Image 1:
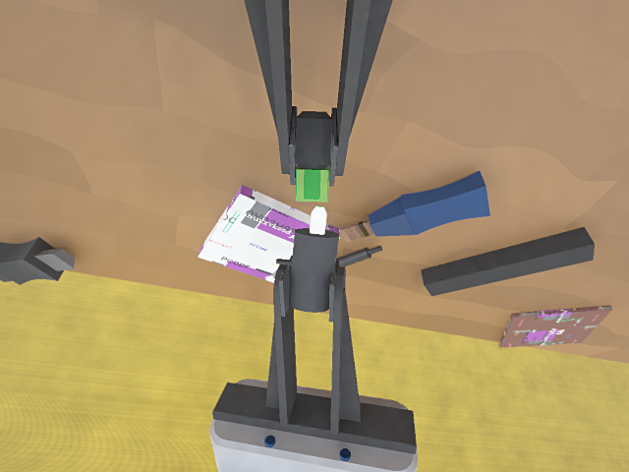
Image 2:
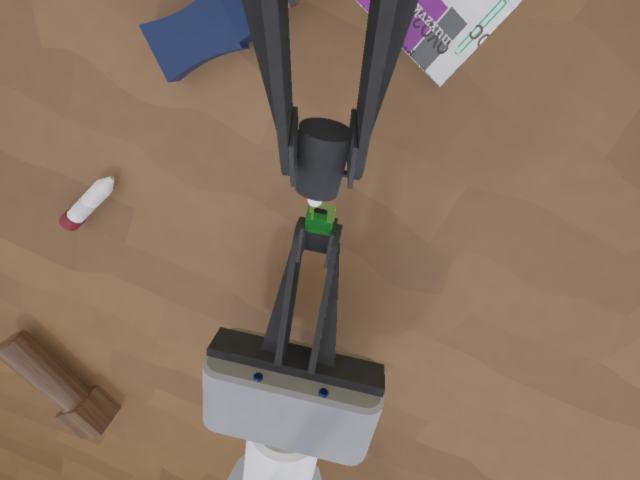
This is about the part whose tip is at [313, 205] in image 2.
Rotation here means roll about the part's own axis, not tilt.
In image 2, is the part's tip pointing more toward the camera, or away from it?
Away
